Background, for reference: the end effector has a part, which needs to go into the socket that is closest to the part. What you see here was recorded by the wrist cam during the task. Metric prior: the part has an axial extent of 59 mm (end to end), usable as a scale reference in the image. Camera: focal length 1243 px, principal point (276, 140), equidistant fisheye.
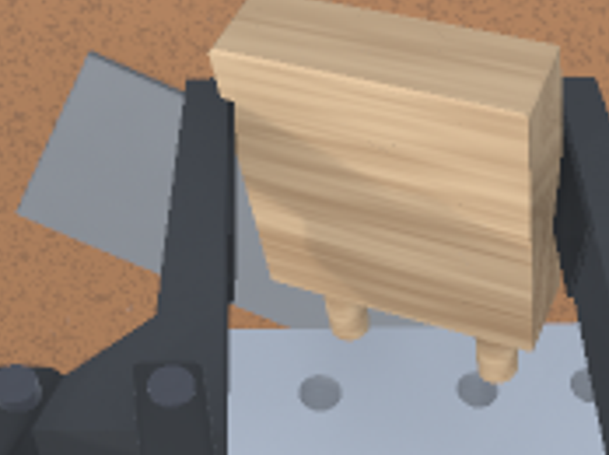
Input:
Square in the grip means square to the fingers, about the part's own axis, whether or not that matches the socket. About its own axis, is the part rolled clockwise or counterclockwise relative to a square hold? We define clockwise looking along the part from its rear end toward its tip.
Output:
clockwise

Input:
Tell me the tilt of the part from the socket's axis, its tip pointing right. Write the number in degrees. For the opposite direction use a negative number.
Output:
10

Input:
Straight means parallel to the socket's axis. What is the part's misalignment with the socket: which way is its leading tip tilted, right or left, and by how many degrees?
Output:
Right, 10 degrees

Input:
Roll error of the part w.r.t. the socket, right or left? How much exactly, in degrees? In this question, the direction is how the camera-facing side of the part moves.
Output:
left, 27 degrees

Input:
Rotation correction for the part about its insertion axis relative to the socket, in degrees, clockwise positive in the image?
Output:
-27

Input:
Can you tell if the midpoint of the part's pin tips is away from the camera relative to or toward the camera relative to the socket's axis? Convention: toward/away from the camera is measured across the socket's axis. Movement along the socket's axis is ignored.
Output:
away

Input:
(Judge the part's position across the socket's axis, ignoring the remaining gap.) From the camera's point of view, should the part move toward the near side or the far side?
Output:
Toward the near side.
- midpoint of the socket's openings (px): (399, 391)
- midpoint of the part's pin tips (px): (423, 347)
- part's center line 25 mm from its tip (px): (408, 240)
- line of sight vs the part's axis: 35 degrees
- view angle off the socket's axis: 33 degrees
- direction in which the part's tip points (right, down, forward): [0.17, 0.69, 0.70]
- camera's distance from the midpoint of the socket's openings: 18.4 cm
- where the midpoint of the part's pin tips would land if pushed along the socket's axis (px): (420, 364)
